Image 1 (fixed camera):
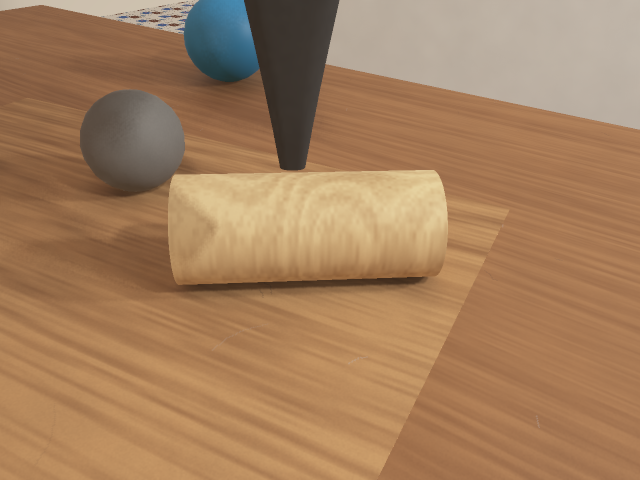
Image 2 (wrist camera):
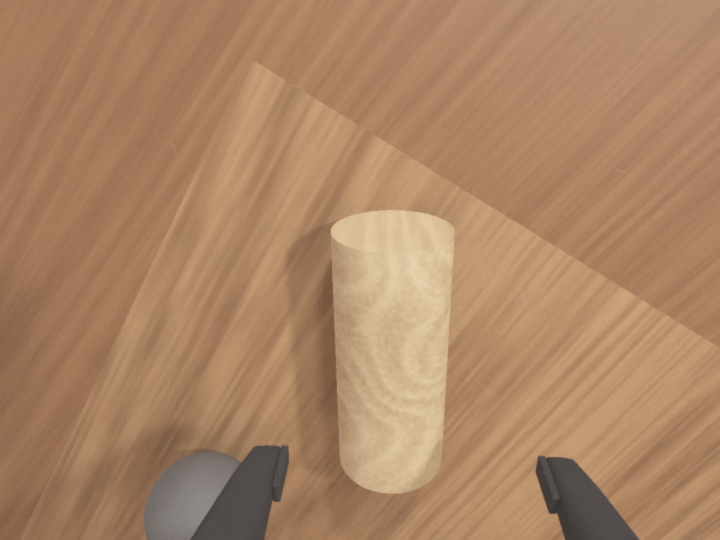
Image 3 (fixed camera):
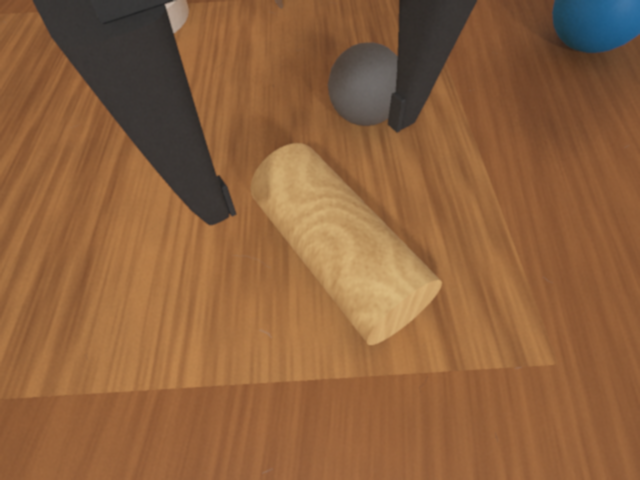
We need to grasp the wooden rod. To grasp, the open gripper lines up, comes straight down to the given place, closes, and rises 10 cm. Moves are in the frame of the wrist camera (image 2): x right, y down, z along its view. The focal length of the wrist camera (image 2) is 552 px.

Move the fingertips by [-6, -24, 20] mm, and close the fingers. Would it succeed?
No.

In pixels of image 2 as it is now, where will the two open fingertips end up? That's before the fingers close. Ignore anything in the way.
[278, 351] and [494, 358]

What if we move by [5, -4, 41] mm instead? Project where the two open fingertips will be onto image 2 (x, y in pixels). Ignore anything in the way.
[320, 401] and [512, 408]

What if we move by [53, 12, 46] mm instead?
[456, 441] and [645, 449]

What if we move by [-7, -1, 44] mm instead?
[286, 408] and [475, 415]

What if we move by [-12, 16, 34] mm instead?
[265, 467] and [465, 476]

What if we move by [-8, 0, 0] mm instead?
[258, 452] and [505, 463]
